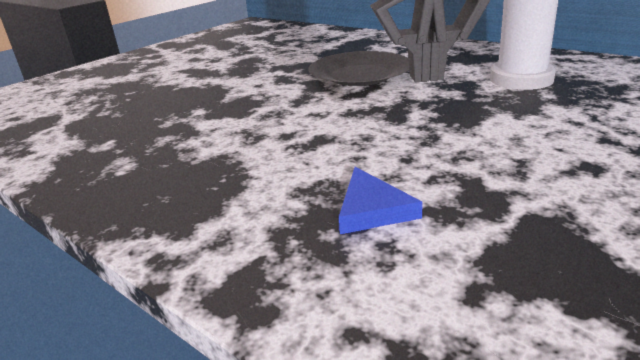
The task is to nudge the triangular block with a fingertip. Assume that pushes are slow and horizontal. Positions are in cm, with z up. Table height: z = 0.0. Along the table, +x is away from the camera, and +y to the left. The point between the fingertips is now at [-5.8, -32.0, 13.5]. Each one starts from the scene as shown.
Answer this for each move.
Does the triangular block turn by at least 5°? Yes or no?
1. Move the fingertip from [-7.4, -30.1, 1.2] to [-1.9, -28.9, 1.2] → Yes
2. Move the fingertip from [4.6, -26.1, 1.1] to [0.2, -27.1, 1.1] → No
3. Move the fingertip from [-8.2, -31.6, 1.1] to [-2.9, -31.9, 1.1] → Yes
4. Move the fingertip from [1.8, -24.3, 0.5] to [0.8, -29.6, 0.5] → Yes
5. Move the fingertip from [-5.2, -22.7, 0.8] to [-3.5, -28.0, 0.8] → Yes
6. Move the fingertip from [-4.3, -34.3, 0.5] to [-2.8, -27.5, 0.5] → Yes
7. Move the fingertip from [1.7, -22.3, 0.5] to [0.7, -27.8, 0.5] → Yes
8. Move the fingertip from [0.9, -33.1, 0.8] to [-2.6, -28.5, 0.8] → No
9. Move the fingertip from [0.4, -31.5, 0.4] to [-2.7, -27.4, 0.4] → Yes
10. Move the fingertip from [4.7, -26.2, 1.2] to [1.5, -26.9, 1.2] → No
